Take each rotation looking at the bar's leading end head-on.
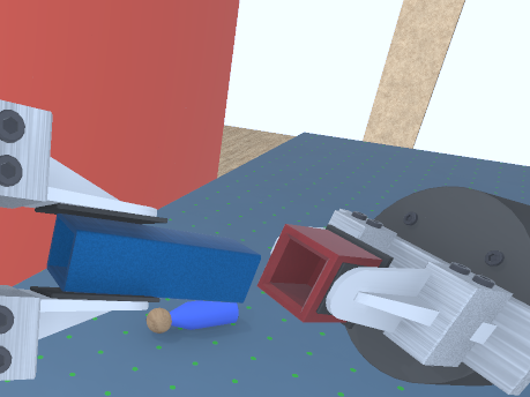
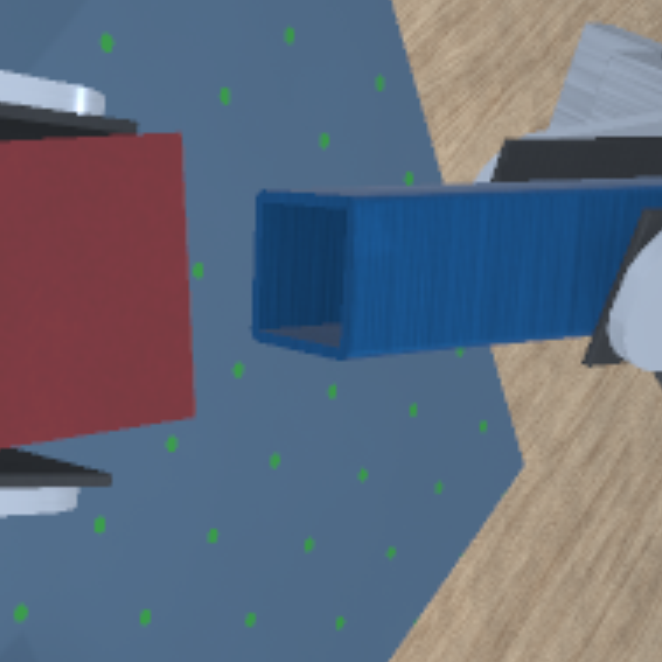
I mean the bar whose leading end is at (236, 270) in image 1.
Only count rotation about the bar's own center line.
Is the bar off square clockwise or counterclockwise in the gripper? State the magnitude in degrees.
19 deg counterclockwise
